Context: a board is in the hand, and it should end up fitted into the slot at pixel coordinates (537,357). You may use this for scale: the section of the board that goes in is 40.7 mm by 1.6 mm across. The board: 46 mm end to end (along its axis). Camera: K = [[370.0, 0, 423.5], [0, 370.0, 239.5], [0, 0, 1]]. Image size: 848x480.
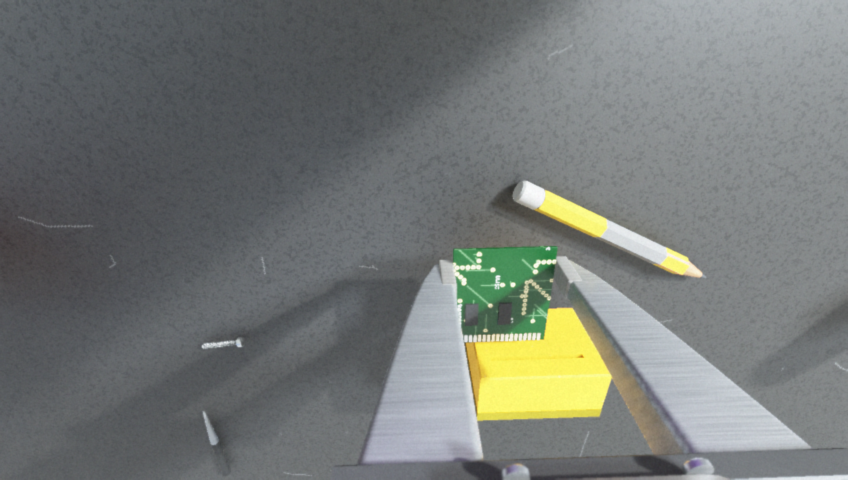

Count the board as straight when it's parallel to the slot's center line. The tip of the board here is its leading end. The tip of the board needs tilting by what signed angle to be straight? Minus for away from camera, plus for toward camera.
-3.7°
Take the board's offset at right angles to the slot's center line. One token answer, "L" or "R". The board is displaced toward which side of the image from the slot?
L
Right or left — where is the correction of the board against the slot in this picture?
Right
